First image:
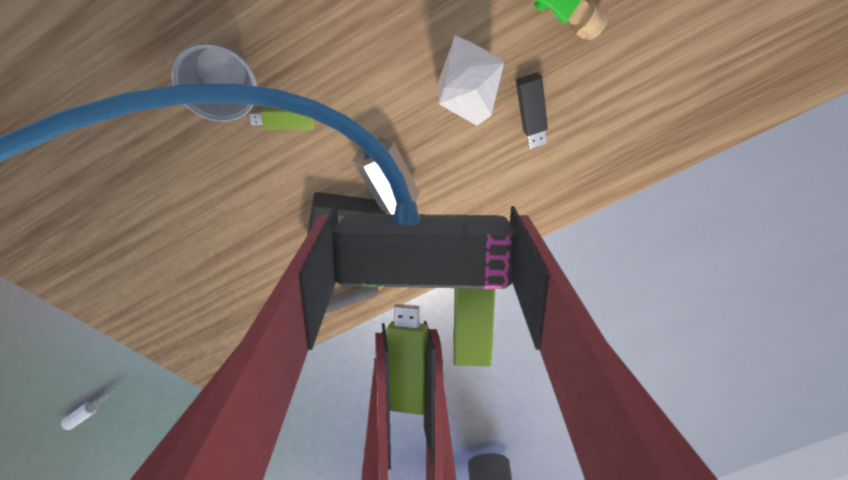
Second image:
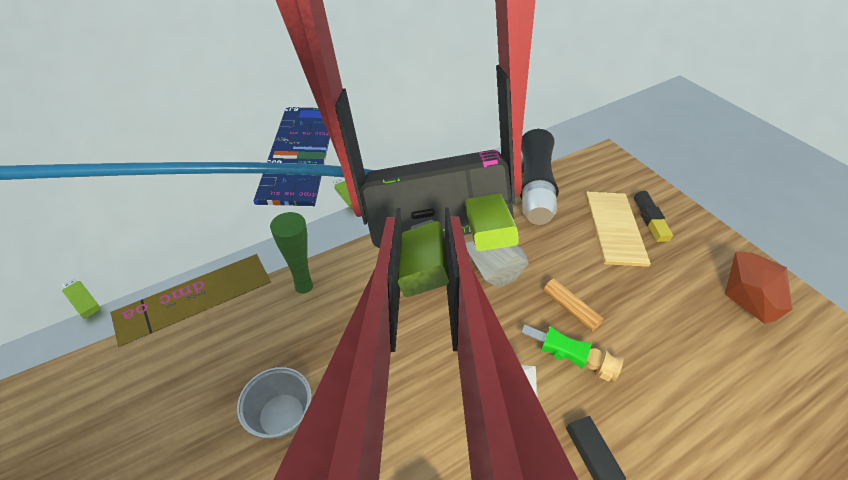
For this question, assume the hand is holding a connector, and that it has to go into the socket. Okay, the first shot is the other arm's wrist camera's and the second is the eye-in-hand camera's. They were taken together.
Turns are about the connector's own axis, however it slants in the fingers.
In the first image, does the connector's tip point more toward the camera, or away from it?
toward
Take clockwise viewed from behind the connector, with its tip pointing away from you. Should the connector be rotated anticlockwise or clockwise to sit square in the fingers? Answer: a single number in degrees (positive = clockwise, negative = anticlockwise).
20
